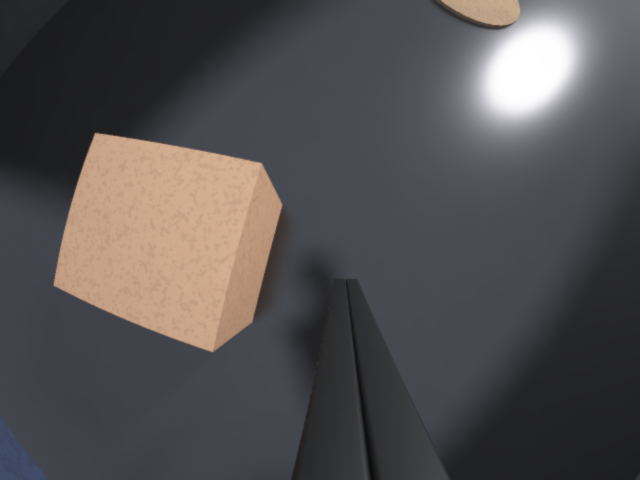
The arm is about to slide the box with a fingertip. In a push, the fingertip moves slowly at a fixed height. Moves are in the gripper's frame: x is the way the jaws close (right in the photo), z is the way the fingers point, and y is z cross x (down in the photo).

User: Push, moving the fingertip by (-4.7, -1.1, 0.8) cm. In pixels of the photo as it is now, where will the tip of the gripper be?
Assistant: (214, 253)

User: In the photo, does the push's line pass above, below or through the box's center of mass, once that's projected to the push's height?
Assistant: Through it

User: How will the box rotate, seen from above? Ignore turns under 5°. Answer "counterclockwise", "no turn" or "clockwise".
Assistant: no turn

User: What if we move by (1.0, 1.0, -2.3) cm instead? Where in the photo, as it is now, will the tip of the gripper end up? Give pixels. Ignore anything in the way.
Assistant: (377, 361)

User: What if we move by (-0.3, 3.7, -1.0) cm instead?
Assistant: (333, 377)

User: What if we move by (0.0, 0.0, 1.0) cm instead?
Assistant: (342, 276)

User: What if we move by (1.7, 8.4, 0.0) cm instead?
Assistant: (365, 413)

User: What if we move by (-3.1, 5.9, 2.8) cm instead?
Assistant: (275, 345)

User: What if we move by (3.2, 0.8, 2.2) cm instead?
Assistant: (412, 274)

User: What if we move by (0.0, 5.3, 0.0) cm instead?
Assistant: (336, 381)

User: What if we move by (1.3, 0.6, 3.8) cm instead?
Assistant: (366, 252)
